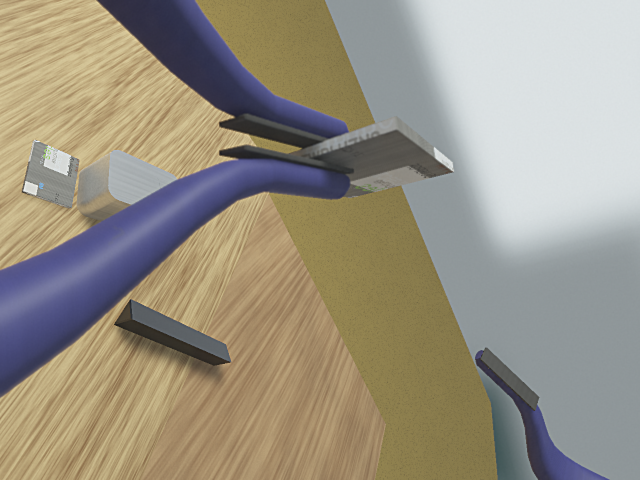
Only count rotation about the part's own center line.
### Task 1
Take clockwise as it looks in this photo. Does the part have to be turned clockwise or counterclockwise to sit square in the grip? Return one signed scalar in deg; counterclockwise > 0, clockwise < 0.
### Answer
-10
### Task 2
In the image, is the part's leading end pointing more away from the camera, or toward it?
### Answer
Away
